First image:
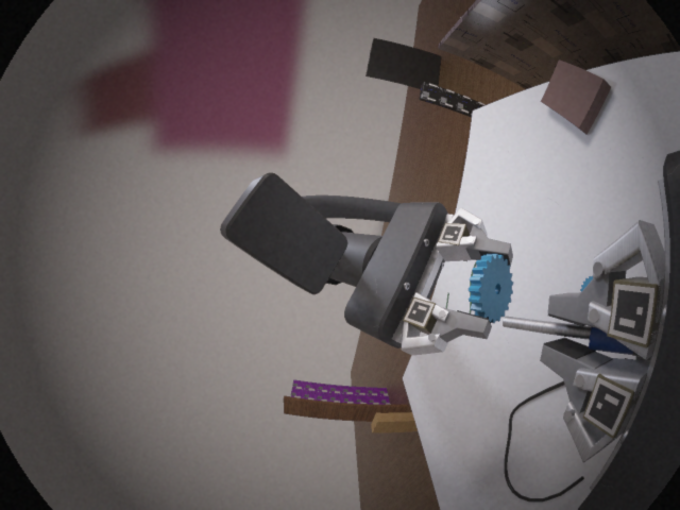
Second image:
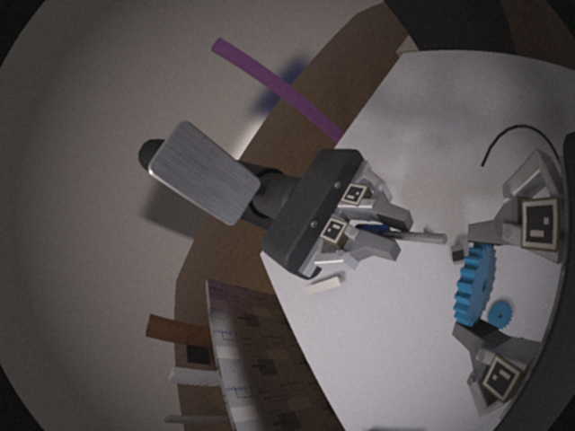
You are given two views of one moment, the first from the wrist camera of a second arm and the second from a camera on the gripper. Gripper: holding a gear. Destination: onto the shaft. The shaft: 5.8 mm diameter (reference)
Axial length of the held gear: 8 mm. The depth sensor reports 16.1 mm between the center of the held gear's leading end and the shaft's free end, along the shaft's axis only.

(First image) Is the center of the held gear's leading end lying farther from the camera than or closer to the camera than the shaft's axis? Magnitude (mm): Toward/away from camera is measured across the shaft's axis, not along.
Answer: farther, 14.3 mm
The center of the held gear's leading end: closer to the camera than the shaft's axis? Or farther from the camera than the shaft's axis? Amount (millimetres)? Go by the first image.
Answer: farther, 14.3 mm
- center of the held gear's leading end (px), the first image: (498, 288)
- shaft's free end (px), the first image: (505, 321)
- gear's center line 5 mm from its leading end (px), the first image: (491, 288)
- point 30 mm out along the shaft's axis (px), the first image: (462, 314)
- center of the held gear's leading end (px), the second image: (472, 282)
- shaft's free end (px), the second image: (444, 239)
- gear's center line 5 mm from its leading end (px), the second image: (480, 284)
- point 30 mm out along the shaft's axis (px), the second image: (497, 242)
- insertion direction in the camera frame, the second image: [-0.32, 0.01, 0.95]
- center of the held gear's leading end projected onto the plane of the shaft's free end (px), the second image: (447, 277)
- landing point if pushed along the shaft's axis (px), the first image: (520, 289)
